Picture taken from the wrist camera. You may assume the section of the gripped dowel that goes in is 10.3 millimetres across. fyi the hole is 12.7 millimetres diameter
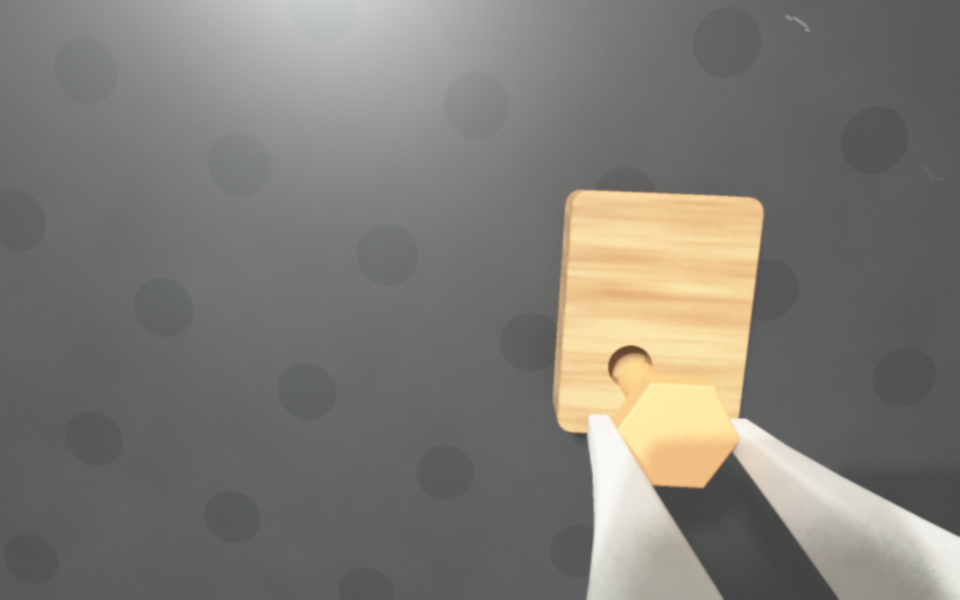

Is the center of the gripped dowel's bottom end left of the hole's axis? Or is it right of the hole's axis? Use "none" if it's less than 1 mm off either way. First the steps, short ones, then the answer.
Tip at (636, 378), hole at (630, 366)
Gap along the axis ≈ 10.6 mm
Pushed straight in, it lands at (628, 366)
Its miss has a component of 1.8 px left
Scale that way ≈ 3.53 px/mm
Offset = 1.8 / 3.53 = 0.5 mm
So: none

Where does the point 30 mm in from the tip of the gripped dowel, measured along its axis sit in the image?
(666, 420)

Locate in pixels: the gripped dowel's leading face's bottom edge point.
(635, 391)

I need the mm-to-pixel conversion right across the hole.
3.5

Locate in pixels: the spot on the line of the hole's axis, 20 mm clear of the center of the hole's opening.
(646, 389)
